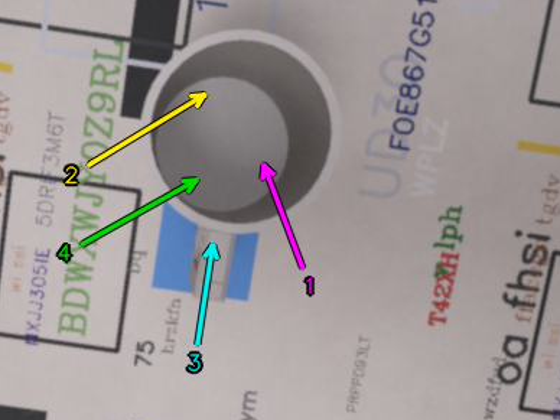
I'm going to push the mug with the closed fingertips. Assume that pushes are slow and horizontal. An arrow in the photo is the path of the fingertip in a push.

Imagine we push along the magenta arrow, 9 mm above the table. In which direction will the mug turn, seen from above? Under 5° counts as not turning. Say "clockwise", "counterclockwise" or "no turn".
counterclockwise
